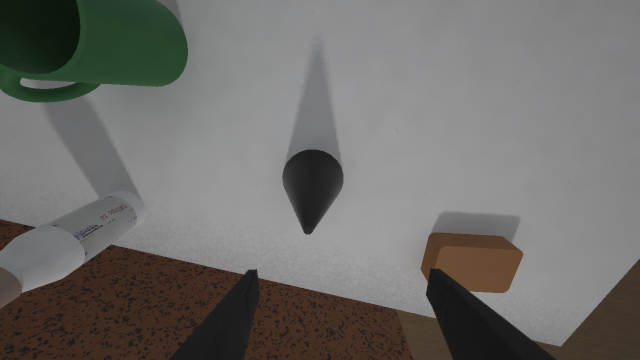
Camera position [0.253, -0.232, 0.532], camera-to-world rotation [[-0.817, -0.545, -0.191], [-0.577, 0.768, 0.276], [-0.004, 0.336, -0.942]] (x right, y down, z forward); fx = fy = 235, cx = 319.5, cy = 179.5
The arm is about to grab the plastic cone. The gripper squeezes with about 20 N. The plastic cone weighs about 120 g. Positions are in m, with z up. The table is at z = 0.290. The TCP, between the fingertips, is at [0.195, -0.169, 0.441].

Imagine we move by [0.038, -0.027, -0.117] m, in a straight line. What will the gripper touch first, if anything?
Nothing
